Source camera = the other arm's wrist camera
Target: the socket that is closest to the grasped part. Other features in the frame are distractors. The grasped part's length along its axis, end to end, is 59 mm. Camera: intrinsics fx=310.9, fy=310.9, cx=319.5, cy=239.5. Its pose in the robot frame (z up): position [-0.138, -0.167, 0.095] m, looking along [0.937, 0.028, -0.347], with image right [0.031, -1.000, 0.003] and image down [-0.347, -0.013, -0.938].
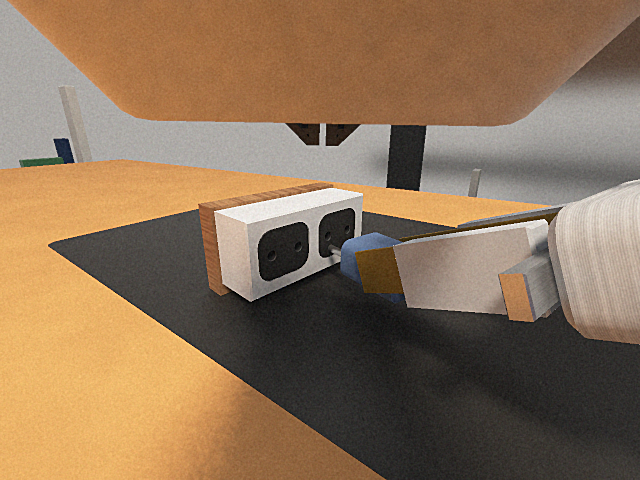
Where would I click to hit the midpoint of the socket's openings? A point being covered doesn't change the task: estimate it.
(338, 232)
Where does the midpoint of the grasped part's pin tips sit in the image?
(341, 244)
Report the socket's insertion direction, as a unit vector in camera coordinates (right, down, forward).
[-0.72, -0.24, 0.65]
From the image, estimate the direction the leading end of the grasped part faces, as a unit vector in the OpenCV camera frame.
[-0.60, -0.29, 0.75]
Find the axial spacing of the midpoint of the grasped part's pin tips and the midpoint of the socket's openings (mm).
3.9 mm
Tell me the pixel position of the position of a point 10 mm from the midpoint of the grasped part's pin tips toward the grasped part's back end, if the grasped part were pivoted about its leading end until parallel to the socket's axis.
(353, 248)
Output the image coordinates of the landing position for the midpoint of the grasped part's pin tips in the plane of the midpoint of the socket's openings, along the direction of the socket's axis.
(337, 242)
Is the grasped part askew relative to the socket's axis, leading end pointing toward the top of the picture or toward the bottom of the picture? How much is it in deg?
Up, 5°
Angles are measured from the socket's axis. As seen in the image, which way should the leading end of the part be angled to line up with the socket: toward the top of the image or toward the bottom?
bottom
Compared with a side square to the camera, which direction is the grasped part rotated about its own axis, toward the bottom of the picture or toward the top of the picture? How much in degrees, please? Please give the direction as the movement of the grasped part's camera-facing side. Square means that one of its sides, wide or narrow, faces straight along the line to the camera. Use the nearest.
Down, 31°
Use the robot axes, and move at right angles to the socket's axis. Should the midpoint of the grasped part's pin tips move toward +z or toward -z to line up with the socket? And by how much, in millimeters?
+z, 6.9 mm
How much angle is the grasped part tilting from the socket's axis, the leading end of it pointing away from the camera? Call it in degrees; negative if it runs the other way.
8
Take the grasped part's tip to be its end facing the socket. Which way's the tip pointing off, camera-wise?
Away from the camera.
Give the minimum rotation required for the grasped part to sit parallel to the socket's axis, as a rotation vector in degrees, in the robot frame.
[0, 0, 9]
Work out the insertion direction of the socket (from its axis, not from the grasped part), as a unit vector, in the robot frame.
[0.67, 0.74, 0.00]
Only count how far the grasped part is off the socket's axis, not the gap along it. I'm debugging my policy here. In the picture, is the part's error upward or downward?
Downward
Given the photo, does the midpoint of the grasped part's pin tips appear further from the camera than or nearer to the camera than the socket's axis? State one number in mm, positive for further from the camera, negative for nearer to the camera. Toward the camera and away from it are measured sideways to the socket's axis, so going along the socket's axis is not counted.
2.3
